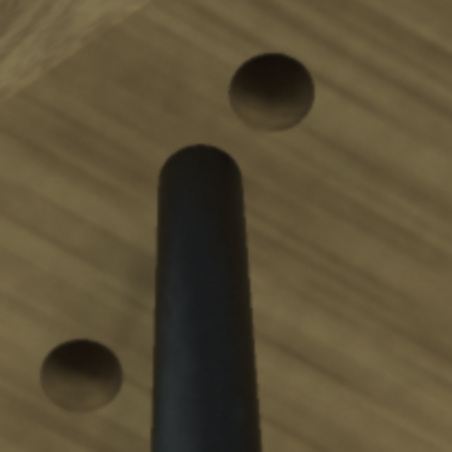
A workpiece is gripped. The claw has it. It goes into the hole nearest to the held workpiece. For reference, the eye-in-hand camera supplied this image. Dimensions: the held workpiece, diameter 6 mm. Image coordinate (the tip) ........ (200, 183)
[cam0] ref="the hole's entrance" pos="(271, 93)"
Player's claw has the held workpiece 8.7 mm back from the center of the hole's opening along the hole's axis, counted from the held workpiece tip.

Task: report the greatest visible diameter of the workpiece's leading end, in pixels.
85
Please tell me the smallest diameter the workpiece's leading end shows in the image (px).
77
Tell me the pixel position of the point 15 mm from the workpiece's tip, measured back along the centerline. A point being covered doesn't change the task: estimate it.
(203, 301)
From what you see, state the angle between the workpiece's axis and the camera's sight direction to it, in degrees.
28
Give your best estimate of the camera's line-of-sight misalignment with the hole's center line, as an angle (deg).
25
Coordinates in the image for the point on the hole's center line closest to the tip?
(278, 147)
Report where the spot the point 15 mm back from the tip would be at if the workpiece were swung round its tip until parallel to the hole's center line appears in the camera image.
(203, 301)
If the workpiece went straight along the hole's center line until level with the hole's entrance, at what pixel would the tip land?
(199, 126)
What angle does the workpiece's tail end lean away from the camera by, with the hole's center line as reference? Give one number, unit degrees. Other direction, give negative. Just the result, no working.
0
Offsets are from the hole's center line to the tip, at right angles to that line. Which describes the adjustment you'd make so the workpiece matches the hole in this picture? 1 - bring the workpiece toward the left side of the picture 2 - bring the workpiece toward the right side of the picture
2
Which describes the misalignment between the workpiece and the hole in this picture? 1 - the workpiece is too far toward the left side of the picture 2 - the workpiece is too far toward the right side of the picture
1
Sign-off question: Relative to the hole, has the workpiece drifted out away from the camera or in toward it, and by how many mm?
Out away from the camera, 2.3 mm
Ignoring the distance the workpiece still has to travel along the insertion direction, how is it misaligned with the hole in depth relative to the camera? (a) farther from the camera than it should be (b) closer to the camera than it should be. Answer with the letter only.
a
